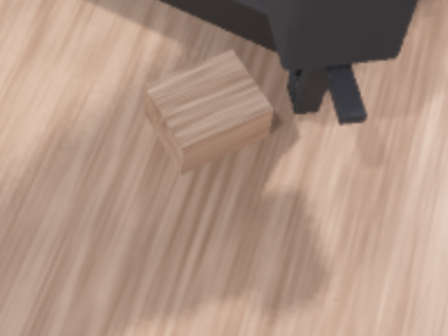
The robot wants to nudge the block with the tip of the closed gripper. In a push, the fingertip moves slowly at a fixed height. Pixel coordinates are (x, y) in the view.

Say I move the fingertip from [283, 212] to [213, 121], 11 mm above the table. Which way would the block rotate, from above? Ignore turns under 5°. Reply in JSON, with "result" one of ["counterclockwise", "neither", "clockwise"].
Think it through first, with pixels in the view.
In the view, it goes mostly up.
The center of mass is at [207, 111].
The push's line passes through the center of mass.
Pushing up, through the center of mass, slides it with almost no turn.
Answer: {"result": "neither"}
